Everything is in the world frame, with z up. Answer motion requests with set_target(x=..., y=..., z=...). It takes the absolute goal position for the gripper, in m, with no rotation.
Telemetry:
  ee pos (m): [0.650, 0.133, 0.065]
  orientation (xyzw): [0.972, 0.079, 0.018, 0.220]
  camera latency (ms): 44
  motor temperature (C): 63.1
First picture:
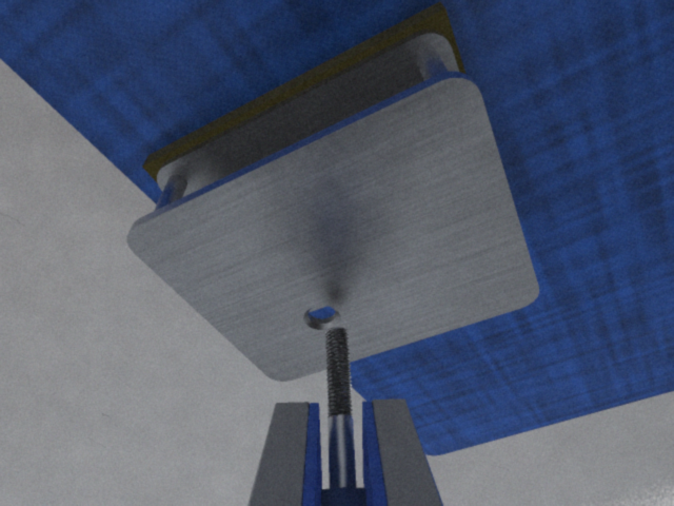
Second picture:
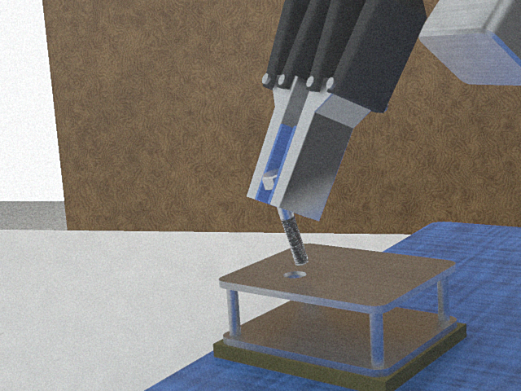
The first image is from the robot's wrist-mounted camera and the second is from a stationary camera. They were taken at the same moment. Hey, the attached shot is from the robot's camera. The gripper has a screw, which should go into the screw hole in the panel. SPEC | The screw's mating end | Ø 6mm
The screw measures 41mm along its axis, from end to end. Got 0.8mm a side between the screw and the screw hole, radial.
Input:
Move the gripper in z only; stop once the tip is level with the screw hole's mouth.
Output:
set_target(x=0.650, y=0.133, z=0.059)
